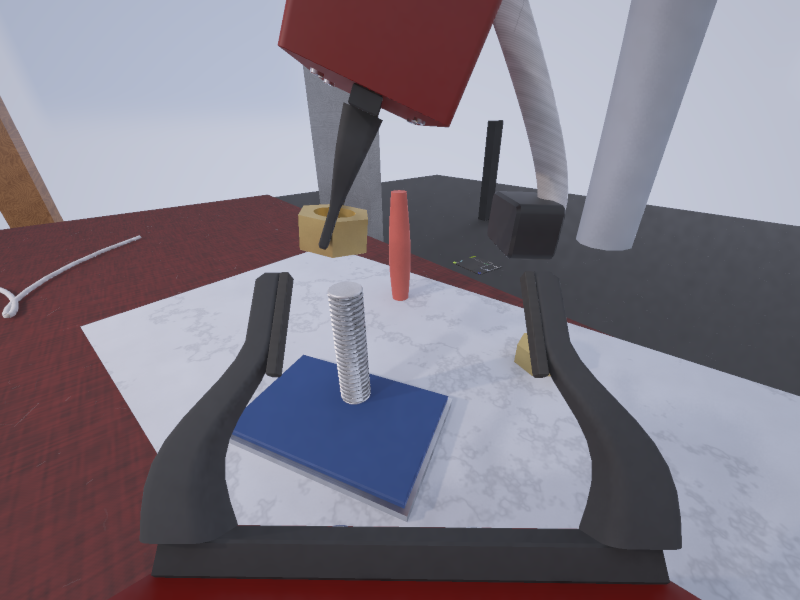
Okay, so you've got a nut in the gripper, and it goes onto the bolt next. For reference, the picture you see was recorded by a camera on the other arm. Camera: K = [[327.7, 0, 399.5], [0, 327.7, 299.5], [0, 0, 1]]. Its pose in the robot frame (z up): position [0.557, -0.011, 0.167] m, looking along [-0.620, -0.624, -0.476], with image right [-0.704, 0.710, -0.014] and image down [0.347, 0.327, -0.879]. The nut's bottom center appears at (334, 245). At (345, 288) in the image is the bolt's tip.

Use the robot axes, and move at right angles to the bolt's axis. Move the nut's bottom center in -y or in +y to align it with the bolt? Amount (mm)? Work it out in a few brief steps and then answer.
Move right ≈ 3.0 mm, along [-0.83, 0.56, 0.00]
Move away from the camera ≈ -2.0 mm, along [-0.56, -0.83, 0.00]
y: 3.0 × 0.56 + -2.0 × -0.83 = 3.3 mm
Final answer: +y, 3.3 mm

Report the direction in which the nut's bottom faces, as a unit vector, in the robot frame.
[0.08, -0.08, -0.99]

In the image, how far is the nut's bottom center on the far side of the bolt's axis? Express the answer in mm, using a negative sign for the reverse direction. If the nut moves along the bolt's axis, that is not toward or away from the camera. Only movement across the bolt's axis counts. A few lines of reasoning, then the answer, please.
Bottom at (334, 245), bolt at (345, 288)
Gap along the axis ≈ 24.4 mm
Pushed straight on, it lands at (339, 287)
Its miss has a component of 1.6 px away from the camera
Scale that way ≈ 0.79 px/mm
Offset = 1.6 / 0.79 = 2.0 mm
Final answer: 2.0

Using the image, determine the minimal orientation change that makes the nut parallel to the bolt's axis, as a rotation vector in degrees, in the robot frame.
[4, 5, 0]

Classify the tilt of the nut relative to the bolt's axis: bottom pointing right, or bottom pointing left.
left

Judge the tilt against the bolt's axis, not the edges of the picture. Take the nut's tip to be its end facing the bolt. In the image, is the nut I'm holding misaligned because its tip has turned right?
No

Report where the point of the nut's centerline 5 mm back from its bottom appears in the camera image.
(334, 235)

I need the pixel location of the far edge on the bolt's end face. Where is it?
(344, 281)

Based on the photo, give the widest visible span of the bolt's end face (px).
33 px

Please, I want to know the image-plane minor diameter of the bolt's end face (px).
14 px

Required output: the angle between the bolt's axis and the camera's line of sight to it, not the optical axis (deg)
64 degrees

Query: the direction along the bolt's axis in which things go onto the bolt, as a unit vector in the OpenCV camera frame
[0.01, 0.88, 0.48]

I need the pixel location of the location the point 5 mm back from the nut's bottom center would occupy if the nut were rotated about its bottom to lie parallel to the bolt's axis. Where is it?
(333, 235)

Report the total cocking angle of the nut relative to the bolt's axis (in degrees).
6 degrees
